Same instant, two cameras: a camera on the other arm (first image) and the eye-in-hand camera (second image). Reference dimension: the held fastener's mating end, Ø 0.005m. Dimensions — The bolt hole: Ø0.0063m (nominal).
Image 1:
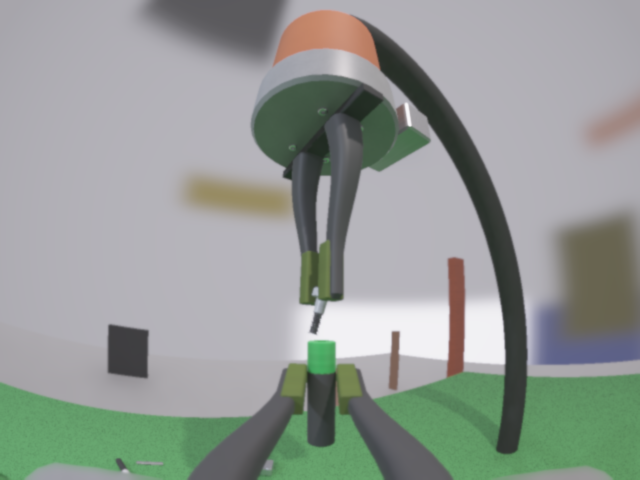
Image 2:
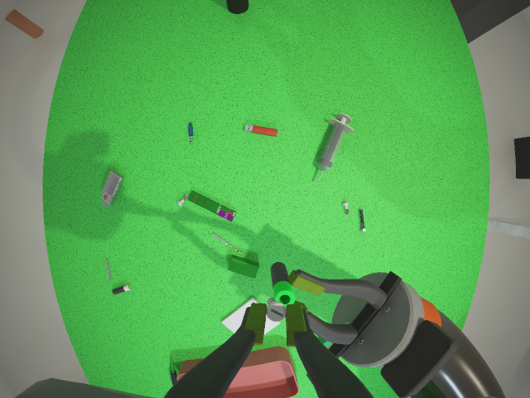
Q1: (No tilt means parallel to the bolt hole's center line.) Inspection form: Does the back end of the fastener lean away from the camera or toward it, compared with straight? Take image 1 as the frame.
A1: The back end leans 5° away from the camera.

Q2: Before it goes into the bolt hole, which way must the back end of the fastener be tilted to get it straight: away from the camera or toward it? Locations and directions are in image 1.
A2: The back end must be tilted 5° toward the camera.

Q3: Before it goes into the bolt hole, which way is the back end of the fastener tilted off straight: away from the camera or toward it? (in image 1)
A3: The back end is tilted 5° away from the camera.

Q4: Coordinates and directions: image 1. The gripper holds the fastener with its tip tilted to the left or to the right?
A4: The tip is tilted to the left.

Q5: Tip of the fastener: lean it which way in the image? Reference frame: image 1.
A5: Right

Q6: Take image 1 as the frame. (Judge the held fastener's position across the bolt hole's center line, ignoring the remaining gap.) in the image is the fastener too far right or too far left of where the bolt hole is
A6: too far left

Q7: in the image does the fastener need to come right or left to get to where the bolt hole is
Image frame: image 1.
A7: right

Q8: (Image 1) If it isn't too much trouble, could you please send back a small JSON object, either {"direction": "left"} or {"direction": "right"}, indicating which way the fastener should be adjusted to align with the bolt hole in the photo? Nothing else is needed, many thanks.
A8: {"direction": "right"}

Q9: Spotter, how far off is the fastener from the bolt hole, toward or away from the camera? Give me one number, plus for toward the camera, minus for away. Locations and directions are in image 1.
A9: -6.2 mm
